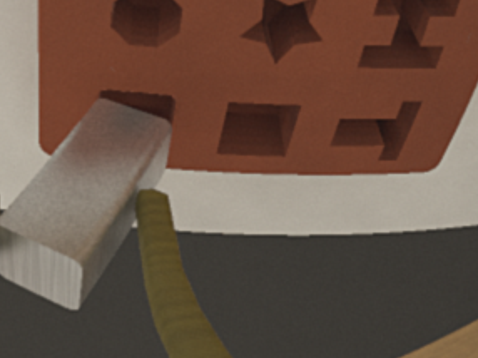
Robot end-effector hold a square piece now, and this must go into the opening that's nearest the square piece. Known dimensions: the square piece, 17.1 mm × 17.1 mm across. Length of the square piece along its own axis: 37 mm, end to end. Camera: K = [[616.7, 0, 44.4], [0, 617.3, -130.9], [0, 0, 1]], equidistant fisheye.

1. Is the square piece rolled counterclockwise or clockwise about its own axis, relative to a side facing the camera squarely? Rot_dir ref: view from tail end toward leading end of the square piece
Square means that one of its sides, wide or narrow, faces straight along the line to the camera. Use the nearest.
counterclockwise

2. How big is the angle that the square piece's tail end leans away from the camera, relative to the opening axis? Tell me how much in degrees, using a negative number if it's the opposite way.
0

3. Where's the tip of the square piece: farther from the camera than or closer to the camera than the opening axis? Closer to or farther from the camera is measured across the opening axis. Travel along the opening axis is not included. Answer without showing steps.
closer

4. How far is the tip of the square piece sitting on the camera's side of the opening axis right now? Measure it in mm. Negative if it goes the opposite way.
6.4
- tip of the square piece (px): [130, 138]
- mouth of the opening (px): [134, 122]
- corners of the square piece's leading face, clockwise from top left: [95, 95], [173, 122], [163, 178], [91, 152]
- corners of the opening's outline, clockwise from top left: [99, 90], [177, 97], [168, 151], [95, 144]
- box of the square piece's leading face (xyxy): [91, 95, 173, 178]
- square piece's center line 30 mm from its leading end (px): [57, 240]
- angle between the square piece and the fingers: 31 degrees
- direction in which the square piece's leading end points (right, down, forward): [0.51, -0.30, 0.80]
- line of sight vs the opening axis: 44 degrees
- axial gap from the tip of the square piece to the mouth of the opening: 11.6 mm
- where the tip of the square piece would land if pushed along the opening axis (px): [134, 102]
